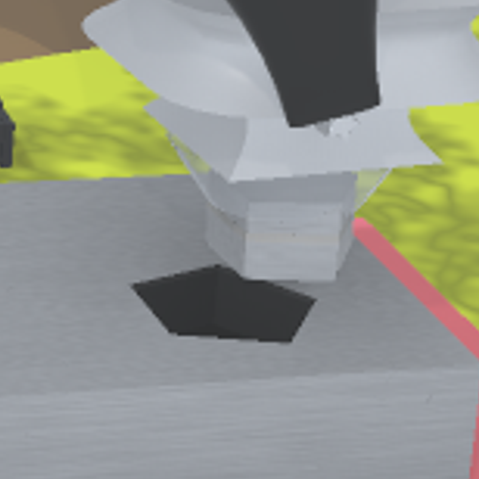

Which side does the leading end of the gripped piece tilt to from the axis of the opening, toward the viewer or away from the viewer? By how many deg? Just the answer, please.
1.4° toward
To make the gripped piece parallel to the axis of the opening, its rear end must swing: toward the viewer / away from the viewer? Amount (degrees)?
1.4° toward
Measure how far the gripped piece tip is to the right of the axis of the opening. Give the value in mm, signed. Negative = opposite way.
+7.5
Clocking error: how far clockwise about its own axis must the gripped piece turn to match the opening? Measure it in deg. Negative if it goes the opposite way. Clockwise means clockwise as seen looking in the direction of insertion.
+2.4
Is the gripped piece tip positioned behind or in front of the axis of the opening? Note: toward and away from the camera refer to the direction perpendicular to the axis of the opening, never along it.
behind
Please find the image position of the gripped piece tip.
(281, 257)
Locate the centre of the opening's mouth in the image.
(225, 304)
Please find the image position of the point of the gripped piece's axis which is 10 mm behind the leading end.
(285, 194)
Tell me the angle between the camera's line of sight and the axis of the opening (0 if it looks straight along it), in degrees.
66.1
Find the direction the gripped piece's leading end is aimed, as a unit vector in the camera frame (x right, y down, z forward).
[-0.04, 0.97, 0.23]
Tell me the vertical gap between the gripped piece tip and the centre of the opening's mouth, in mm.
0.6
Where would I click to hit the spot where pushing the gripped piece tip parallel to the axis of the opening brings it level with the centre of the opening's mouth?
(281, 260)
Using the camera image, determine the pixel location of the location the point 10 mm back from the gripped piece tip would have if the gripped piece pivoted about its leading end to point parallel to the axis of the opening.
(287, 195)
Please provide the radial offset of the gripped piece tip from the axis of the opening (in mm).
20.2
